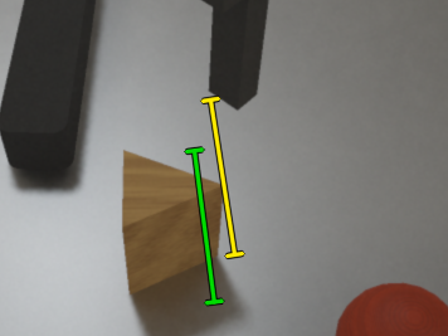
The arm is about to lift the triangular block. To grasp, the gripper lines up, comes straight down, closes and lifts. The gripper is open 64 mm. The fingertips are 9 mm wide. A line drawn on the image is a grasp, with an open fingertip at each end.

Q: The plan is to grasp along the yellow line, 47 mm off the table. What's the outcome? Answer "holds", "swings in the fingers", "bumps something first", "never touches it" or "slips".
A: never touches it
